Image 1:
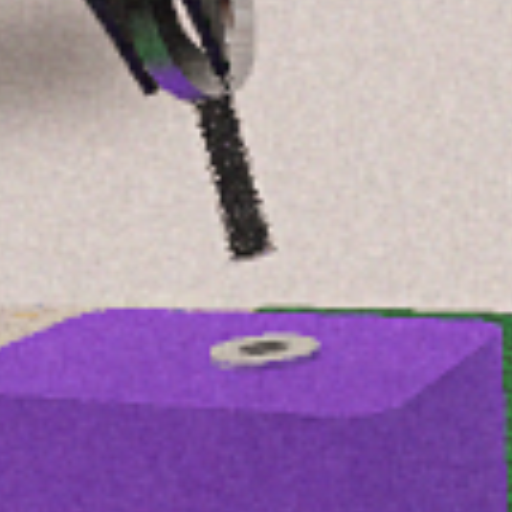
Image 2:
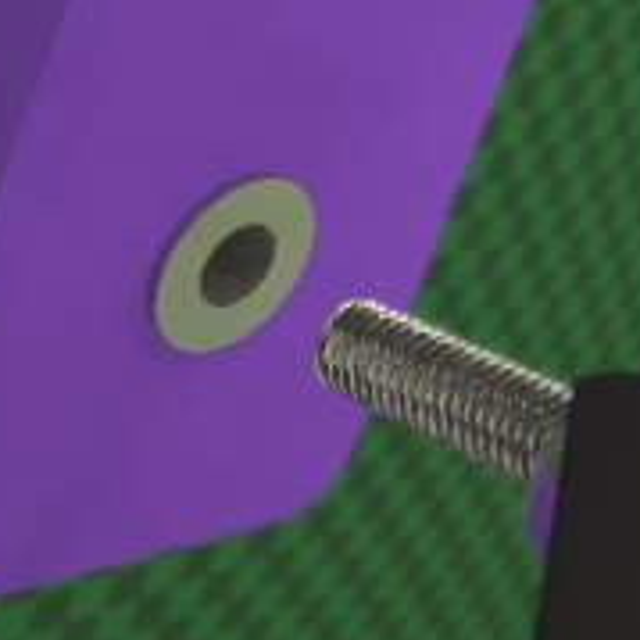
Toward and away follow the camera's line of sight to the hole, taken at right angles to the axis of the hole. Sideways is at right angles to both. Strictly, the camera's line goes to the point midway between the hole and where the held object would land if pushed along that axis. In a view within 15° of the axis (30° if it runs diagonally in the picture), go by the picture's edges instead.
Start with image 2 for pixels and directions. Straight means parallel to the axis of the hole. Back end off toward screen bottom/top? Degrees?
Toward screen top, 9°
